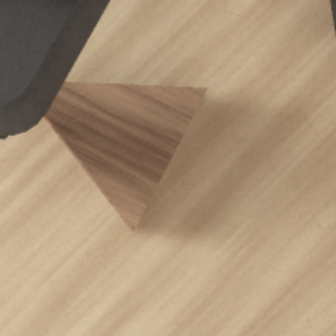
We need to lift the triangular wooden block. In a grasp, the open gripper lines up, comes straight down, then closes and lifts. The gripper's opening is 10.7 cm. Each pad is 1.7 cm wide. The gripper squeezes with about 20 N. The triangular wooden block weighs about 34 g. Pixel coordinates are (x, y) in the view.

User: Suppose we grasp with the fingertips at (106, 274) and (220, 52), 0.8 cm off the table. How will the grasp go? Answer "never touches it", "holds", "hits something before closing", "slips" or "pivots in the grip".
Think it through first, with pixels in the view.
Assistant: Way in: clear.
The fingers overlap it by 1.5 cm from their tips.
Width at the pads: 6.6 cm
Once gripped, the pads press on it head-on.
Weight: about 34 g
Center of mass: (119, 135), 2.1 cm horizontally from the middle of where it's gripped
The pads can hold that.
Answer: holds
